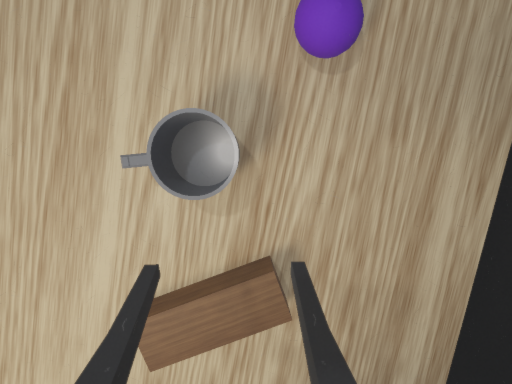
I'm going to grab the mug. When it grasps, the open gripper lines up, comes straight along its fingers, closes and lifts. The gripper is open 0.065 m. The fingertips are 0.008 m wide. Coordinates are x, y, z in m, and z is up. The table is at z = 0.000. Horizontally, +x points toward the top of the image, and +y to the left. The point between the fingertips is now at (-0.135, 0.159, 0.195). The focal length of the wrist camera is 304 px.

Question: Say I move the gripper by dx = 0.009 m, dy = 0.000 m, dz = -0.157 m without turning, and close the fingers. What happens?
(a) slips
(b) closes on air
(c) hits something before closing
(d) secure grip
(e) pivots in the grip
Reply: b

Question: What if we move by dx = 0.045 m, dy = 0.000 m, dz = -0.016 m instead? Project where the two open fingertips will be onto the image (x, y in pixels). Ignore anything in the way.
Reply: (164, 176) and (287, 175)

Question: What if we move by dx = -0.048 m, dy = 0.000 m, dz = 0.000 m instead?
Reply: (163, 358) and (289, 354)
